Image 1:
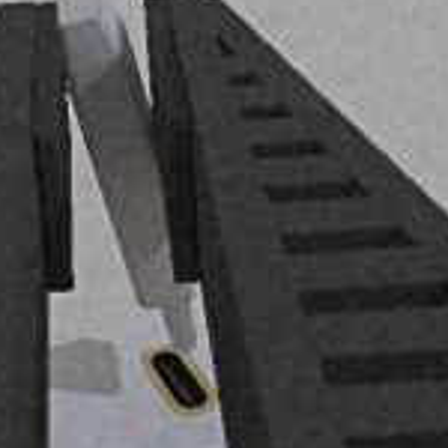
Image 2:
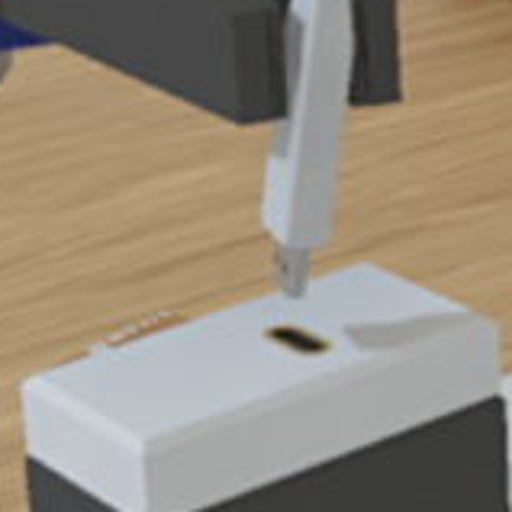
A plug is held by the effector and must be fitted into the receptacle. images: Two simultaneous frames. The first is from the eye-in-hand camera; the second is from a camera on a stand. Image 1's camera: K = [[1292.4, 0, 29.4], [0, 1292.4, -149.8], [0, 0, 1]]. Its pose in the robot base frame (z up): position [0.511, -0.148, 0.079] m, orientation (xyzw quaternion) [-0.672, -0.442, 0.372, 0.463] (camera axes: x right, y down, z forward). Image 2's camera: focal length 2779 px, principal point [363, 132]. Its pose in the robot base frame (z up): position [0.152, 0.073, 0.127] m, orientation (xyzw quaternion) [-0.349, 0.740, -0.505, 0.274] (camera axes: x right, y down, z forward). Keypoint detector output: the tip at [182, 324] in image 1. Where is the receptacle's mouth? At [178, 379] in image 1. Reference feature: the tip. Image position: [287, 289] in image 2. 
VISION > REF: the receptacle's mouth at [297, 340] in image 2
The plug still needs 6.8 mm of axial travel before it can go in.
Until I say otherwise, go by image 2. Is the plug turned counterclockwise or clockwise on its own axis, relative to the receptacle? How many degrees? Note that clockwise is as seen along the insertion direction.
clockwise, 21°

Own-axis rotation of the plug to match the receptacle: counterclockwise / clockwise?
counterclockwise

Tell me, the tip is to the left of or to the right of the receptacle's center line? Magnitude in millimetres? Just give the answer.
left, 0.8 mm

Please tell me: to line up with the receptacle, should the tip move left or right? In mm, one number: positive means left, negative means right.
-0.8

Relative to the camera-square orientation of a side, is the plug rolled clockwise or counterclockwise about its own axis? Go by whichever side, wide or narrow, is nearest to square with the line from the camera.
counterclockwise

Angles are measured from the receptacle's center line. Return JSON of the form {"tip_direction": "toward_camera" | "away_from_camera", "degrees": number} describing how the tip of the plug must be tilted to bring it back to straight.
{"tip_direction": "away_from_camera", "degrees": 6}

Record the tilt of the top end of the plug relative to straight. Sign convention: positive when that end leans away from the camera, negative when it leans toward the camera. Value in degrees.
6°
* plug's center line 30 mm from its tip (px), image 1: [102, 72]
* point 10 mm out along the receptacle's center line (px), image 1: [172, 295]
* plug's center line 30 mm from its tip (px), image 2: [316, 50]
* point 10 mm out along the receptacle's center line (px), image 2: [292, 265]
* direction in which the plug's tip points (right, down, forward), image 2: [-0.12, 0.96, 0.23]
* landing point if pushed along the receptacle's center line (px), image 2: [291, 340]
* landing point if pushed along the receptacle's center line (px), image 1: [186, 381]

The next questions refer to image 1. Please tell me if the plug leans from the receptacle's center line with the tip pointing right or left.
right
